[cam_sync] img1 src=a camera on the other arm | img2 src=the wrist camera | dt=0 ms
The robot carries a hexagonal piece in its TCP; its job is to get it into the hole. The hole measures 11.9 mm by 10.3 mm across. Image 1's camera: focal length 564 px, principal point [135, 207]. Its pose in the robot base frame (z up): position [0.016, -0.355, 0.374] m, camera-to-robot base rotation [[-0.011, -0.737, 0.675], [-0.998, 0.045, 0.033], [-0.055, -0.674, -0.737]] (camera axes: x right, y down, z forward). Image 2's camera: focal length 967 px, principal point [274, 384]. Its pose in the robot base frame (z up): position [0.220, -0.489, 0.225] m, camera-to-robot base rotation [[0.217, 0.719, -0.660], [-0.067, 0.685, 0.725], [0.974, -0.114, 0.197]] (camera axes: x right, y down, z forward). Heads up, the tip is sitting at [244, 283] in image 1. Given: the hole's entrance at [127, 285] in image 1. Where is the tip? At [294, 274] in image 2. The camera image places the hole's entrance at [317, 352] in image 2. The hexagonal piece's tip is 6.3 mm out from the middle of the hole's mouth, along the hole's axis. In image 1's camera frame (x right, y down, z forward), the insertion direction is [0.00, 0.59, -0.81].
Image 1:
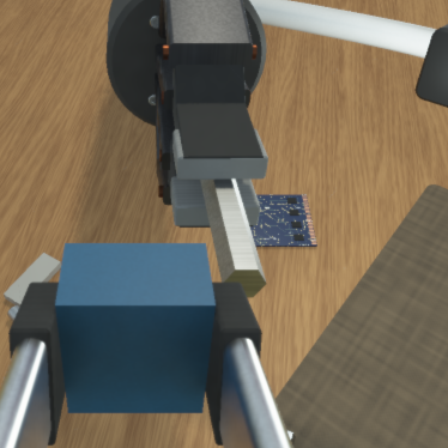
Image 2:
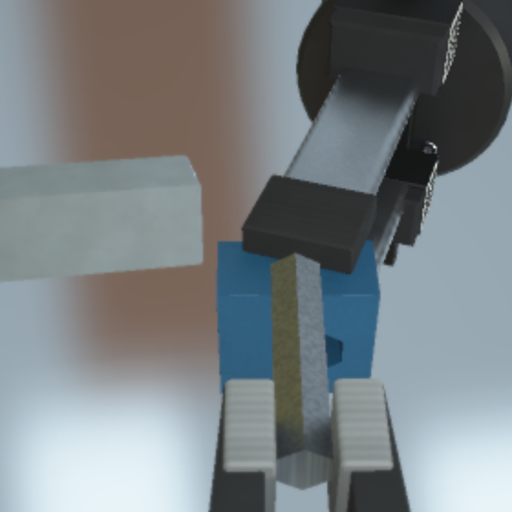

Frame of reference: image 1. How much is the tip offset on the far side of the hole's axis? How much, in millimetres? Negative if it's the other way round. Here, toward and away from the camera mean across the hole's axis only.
9.1

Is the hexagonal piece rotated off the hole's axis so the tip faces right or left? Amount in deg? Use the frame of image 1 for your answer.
1° right
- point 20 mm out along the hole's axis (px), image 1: [128, 227]
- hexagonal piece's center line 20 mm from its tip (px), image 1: [230, 229]
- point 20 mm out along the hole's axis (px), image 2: [323, 425]
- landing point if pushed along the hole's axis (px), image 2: [293, 252]
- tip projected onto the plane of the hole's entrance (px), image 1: [248, 304]
